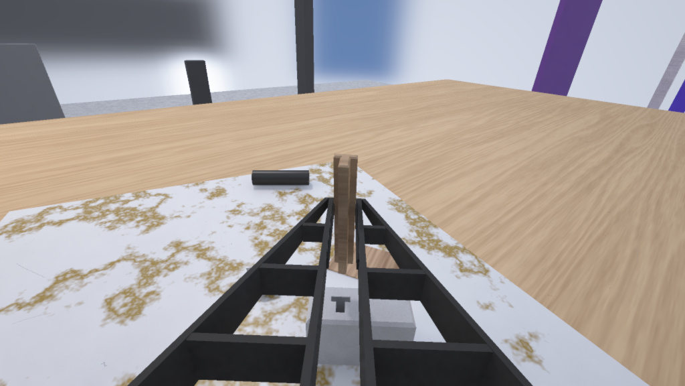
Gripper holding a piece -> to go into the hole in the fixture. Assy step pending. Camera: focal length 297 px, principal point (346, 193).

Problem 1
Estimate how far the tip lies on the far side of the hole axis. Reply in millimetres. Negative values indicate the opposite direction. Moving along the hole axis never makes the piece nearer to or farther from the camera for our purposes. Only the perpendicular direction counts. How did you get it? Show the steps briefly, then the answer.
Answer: Tip at (343, 267), hole at (340, 304)
Gap along the axis ≈ 15.5 mm
Pushed straight in, it lands at (342, 291)
Its miss has a component of 12.8 px away from the camera
Scale that way ≈ 1.64 px/mm
Offset = 12.8 / 1.64 = 7.8 mm
Final answer: 7.8

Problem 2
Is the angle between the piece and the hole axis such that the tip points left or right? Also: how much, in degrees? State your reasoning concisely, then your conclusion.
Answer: Tip at (343, 267)
50 mm back along its center line: (344, 177)
If it were straight, that would be at (347, 167)
The difference has a component of 2.5 px left
At about 2.68 px/mm, that's 2.5 / 2.68 = 0.9 mm
Its rear end leans asin(0.9 / 50) = 1° that way, so its tip points right
Final answer: Right, 1°

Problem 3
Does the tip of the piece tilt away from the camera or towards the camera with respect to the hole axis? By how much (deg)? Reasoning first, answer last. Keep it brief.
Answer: Tip at (343, 267)
50 mm back along its center line: (344, 177)
If it were straight, that would be at (347, 167)
The difference has a component of 8.5 px towards the camera
At about 1.09 px/mm, that's 8.5 / 1.09 = 7.8 mm
Its rear end leans asin(7.8 / 50) = 9° that way, so its tip points away from the camera
Final answer: Away, 9°

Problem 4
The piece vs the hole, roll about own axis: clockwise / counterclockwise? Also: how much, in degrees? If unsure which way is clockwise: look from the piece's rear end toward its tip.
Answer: Clockwise, 5°

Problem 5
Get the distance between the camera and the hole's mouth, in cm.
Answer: 14.7 cm

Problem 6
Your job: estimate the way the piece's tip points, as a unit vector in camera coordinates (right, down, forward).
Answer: [-0.02, 0.80, 0.60]
